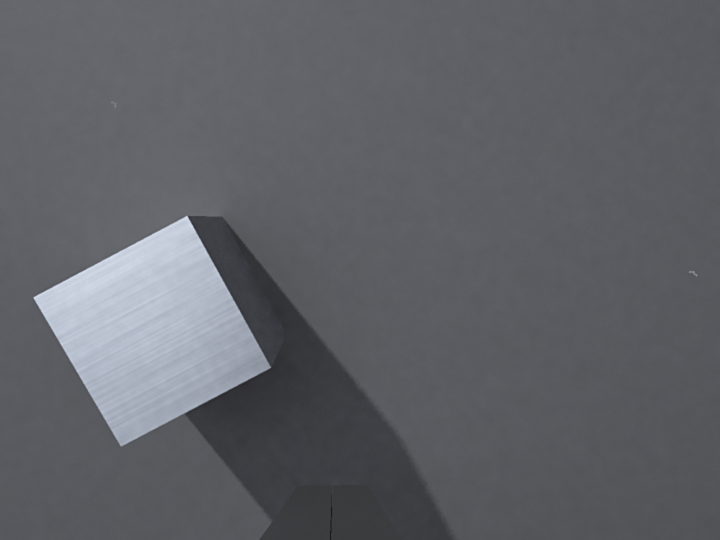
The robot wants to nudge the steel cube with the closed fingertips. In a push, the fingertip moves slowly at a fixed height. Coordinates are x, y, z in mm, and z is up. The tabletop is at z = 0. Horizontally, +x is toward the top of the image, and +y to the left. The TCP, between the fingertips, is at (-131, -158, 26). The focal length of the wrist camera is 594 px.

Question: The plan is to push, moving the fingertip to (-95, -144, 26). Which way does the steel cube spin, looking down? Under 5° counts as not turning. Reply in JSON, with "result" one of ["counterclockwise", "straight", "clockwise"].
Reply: {"result": "counterclockwise"}
